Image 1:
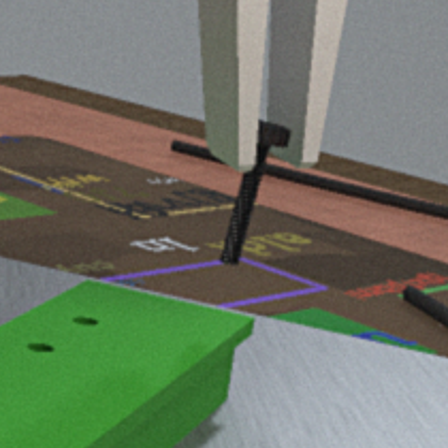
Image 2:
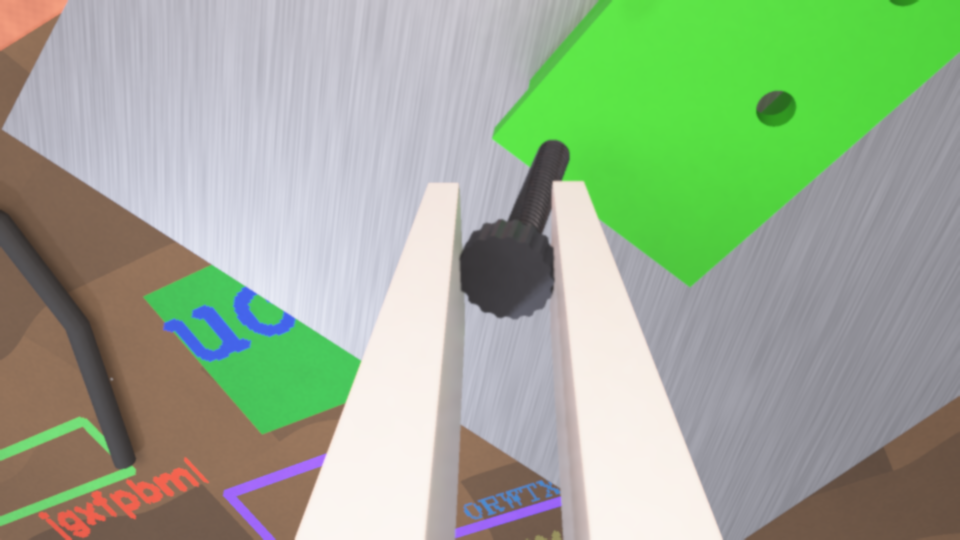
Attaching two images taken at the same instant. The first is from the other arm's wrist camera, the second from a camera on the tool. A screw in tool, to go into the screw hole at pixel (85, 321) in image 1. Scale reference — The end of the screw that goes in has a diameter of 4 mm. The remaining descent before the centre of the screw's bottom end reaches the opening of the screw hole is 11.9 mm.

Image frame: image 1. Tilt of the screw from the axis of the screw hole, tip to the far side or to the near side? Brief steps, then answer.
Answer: If it were straight, the screw would be seen about 76° from end-on
It's seen about 79° from end-on
Its tail end leans 79 - 76 = 3° to the far side, so its tip points to the near side
=> Near side

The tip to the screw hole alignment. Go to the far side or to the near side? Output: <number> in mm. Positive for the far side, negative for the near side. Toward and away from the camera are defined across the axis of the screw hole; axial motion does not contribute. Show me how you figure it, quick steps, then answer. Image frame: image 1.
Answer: Image 1: tip at (228, 262), screw hole at (85, 321)
Image 2: tip at (554, 153), screw hole at (776, 108)
Let g be the gap along the axis, d the offset away from image 1's camera, and s the offset to the right in image 1
s ≈ 24.8 mm
In image 1 it looks 14.1 mm out along the axis: 0.96 g + 0.3 d - 0.01 s = 14.1
In image 2 it looks -25.0 mm across the axis (right is positive): -0.69 d - 0.72 s = -25.0
Solving: g = 11.7 mm, d = 10.4 mm
=> -10.4
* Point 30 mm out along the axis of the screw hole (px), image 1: (104, 161)
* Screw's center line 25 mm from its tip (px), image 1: (263, 132)
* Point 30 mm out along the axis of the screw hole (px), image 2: (816, 234)
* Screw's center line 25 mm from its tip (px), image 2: (508, 269)
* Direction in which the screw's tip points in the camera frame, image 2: [0.23, -0.55, 0.80]
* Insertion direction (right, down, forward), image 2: [0.10, -0.55, 0.83]
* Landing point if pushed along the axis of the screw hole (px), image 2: (559, 111)
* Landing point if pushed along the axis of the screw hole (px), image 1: (219, 322)
